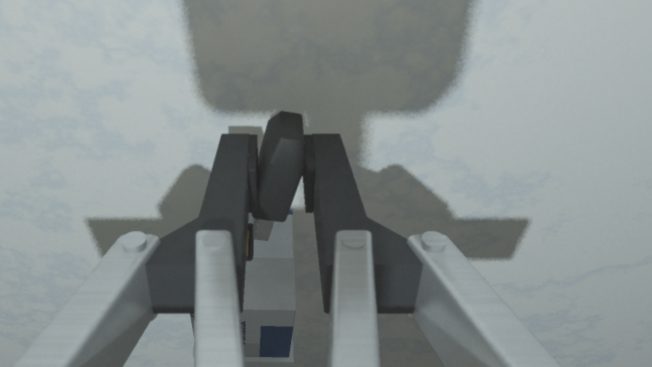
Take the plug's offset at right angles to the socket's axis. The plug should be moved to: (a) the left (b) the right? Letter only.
a

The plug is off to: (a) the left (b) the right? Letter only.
b

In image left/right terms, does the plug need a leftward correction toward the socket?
Yes

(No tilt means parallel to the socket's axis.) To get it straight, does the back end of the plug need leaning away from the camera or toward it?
Toward the camera

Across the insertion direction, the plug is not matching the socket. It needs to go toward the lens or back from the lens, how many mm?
Back from the lens, 2 mm.

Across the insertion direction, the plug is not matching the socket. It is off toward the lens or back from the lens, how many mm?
Toward the lens, 2 mm.

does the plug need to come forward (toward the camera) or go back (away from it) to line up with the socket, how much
back, 2 mm

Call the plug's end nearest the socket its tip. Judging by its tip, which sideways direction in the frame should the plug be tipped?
Right

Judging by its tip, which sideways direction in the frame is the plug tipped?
Left

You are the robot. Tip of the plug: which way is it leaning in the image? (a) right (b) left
b
